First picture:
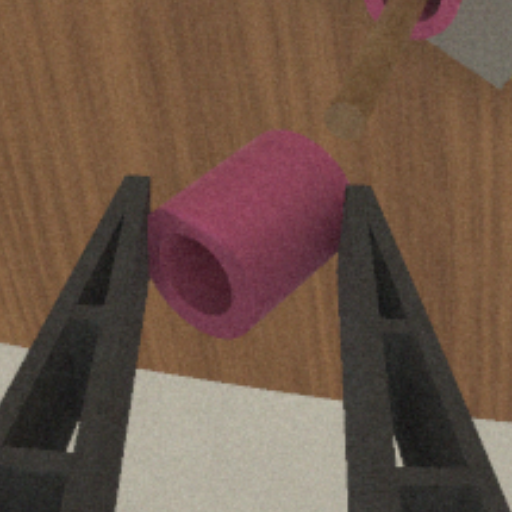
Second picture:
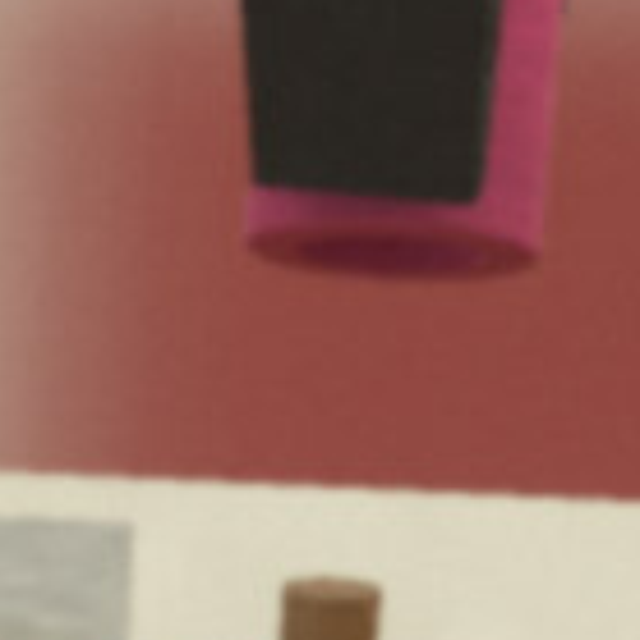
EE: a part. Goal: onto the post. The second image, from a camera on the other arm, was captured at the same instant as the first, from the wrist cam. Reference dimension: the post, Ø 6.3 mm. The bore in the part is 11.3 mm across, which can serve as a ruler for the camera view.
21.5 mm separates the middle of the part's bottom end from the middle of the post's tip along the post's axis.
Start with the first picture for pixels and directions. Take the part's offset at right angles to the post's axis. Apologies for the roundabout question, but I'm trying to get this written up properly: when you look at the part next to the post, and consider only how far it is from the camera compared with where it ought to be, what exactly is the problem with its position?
It's too close to the camera
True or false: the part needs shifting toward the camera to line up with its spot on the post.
False
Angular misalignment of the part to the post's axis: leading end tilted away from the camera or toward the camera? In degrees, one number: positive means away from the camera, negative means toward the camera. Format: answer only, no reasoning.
-9
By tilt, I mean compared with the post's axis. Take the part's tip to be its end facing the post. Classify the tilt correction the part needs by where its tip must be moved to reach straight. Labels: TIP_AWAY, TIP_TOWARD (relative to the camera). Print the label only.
TIP_AWAY
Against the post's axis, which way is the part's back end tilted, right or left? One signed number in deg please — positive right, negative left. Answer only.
-17
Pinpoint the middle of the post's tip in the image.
[344, 121]
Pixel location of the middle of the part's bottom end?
[301, 191]
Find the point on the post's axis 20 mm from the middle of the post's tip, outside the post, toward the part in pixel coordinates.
[303, 198]
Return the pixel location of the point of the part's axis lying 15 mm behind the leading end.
[226, 251]
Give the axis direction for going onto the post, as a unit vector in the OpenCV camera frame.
[0.38, -0.48, 0.79]
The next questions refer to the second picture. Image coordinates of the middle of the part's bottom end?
[389, 254]
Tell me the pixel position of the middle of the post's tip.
[332, 587]
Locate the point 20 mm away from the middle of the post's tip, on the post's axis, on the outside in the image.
[353, 276]
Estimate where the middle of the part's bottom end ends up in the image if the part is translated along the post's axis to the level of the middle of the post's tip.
[365, 591]
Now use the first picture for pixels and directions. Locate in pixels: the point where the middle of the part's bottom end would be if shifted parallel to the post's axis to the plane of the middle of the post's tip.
[346, 108]
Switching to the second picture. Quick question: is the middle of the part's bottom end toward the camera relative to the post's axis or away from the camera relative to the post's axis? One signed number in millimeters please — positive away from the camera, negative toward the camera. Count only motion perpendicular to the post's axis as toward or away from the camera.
-0.4
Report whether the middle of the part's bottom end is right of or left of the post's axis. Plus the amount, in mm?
right, 2.1 mm
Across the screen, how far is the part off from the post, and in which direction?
2.1 mm to the right
